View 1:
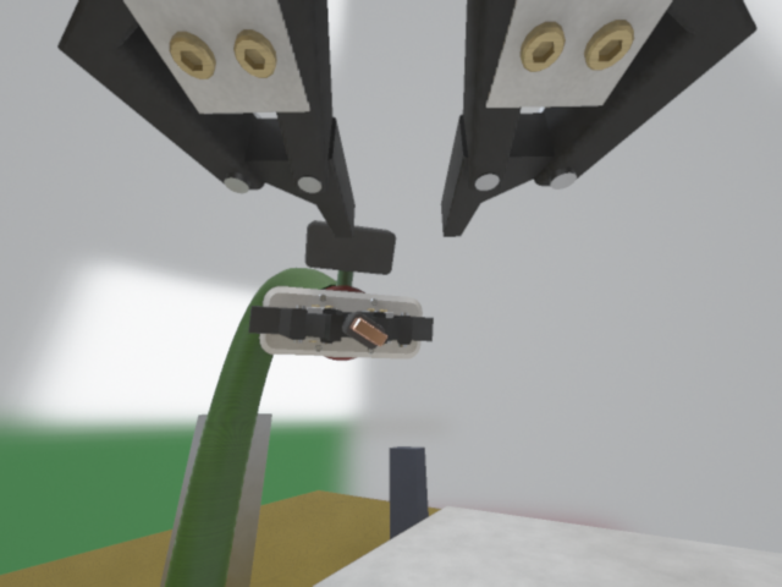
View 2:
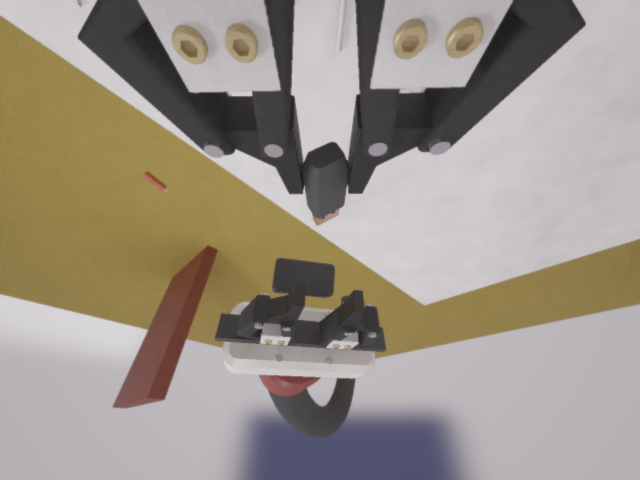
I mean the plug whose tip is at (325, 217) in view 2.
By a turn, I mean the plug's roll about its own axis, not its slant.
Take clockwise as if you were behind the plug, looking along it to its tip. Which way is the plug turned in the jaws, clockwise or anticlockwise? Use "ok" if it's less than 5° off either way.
Anticlockwise
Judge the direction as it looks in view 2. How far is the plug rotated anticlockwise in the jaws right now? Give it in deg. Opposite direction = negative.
29
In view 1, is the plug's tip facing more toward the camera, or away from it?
Toward
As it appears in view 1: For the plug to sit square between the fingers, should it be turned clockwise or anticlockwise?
Anticlockwise
